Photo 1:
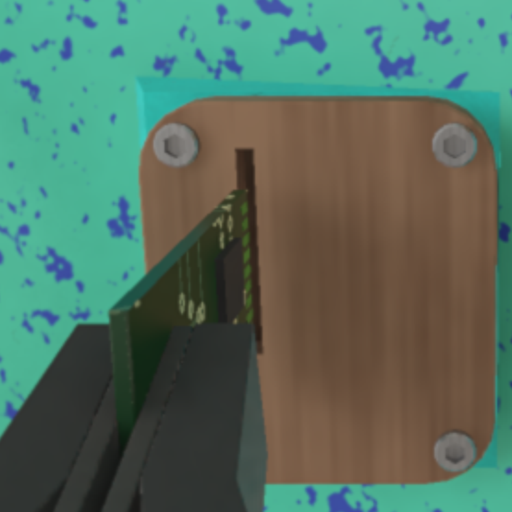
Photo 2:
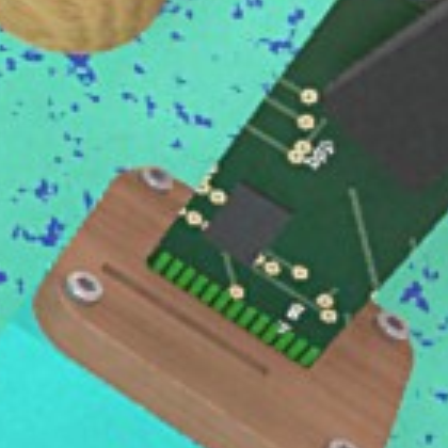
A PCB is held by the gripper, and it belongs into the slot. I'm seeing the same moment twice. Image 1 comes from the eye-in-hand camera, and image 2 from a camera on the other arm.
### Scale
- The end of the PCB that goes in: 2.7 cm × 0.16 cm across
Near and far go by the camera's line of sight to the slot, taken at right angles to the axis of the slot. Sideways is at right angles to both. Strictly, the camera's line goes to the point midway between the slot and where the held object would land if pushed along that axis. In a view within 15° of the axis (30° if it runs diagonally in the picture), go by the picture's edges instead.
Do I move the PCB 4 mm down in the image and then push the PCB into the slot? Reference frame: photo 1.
No. That move goes the wrong way. Move the PCB 4 mm up in the image. Then guide it straight in.
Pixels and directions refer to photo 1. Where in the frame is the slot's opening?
(249, 253)
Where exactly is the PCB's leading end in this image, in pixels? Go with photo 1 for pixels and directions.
(245, 293)
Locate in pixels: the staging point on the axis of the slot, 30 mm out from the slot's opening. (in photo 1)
(199, 319)
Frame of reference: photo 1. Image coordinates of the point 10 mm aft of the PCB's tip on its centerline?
(230, 315)
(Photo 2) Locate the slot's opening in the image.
(184, 318)
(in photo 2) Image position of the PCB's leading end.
(225, 314)
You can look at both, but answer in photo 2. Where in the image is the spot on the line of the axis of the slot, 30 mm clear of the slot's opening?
(298, 173)
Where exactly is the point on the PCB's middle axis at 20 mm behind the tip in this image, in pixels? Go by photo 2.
(302, 218)
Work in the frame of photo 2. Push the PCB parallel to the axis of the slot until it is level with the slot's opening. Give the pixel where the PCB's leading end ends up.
(208, 334)
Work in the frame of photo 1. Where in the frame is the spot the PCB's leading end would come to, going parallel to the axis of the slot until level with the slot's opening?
(251, 284)
